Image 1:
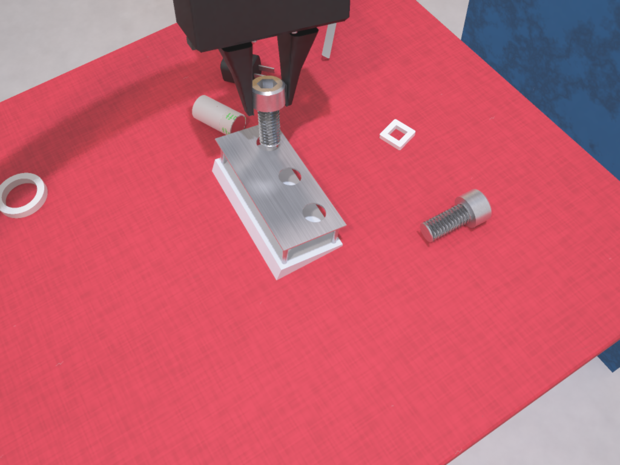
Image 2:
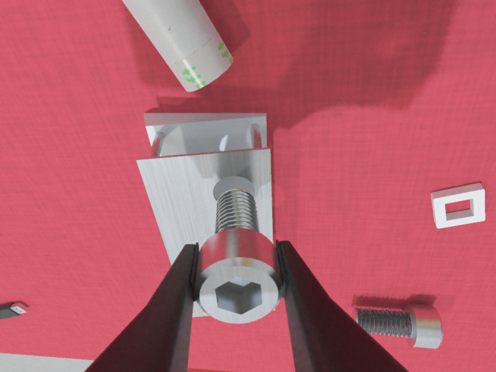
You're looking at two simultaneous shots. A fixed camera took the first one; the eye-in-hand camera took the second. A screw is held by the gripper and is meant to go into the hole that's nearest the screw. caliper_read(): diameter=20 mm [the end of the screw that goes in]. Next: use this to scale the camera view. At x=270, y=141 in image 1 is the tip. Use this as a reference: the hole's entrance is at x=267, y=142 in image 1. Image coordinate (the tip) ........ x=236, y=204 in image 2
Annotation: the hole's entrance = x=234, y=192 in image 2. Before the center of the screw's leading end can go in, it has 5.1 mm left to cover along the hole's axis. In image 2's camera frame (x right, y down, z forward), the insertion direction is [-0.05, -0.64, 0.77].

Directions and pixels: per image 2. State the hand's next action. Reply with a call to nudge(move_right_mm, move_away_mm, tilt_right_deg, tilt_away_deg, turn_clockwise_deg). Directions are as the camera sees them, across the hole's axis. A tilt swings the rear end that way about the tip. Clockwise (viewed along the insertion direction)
nudge(-0.9, -3.5, 0, 12, 0)
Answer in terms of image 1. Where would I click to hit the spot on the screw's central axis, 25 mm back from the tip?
x=268, y=118
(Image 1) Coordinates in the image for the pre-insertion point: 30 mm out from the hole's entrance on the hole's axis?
x=268, y=119
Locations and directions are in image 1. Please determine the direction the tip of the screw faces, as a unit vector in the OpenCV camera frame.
[0.00, 0.71, 0.70]
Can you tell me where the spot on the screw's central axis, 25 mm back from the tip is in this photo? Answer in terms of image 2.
x=237, y=234
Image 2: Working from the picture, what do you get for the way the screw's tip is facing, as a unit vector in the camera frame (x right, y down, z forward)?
[-0.05, -0.47, 0.88]
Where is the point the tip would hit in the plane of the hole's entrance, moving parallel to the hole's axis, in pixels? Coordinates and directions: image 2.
x=236, y=197
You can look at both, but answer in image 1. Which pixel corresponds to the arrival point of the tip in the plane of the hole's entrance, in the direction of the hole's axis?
x=269, y=145
